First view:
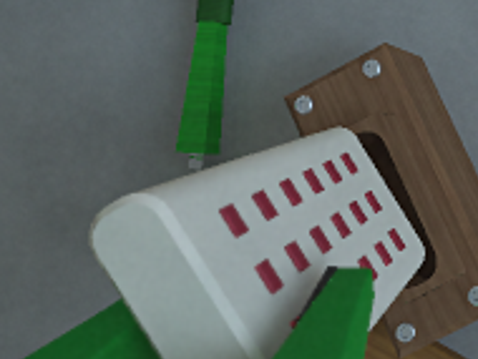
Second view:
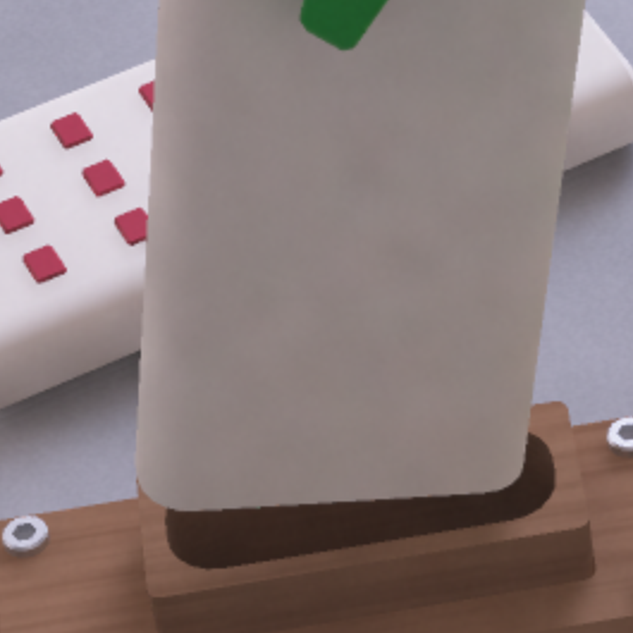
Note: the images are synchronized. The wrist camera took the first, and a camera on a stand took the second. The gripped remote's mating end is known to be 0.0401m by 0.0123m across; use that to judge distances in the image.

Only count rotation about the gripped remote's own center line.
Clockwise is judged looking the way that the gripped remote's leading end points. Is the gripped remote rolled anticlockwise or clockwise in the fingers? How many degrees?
31° anticlockwise
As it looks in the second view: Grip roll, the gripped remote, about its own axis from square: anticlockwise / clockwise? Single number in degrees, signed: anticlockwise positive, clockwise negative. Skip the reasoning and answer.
31
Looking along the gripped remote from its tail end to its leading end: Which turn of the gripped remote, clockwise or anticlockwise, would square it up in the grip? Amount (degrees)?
31° clockwise
